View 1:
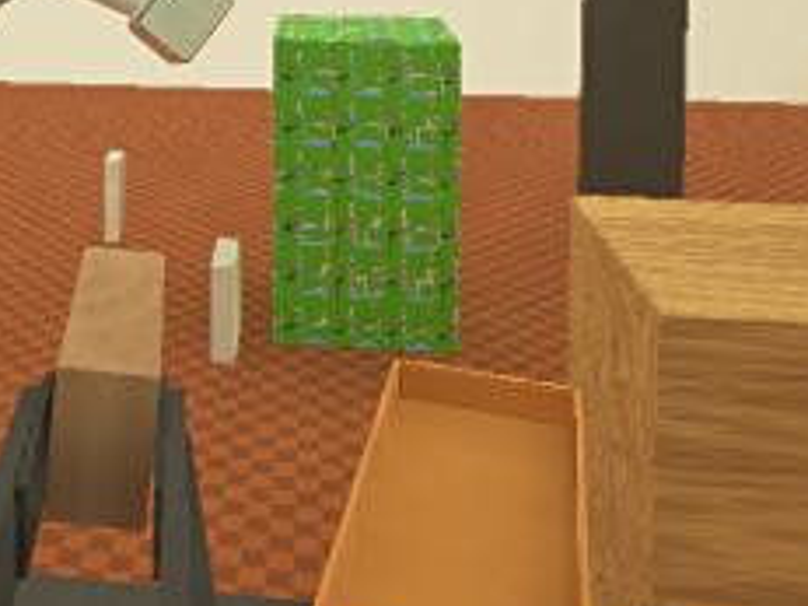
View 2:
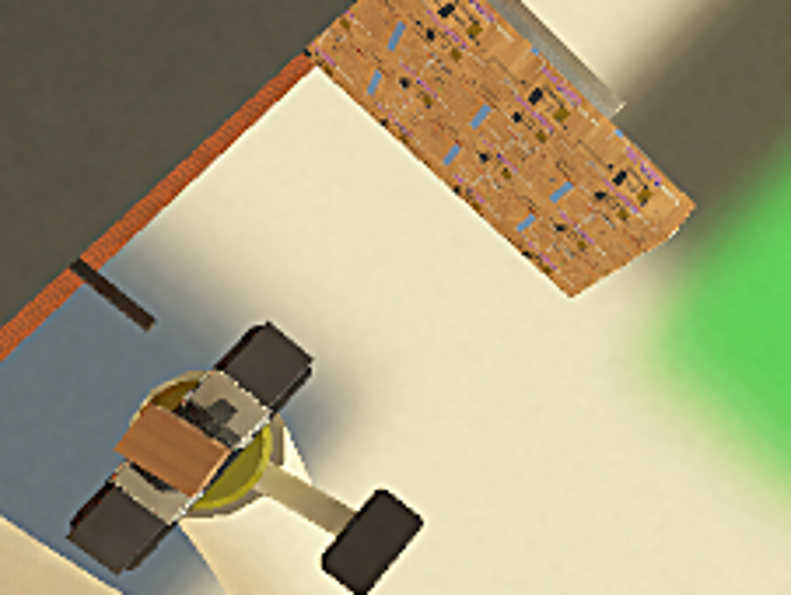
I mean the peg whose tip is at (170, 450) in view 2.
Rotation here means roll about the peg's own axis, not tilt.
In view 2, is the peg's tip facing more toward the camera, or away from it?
Toward

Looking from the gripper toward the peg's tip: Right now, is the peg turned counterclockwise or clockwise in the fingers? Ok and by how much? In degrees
Clockwise, 6°
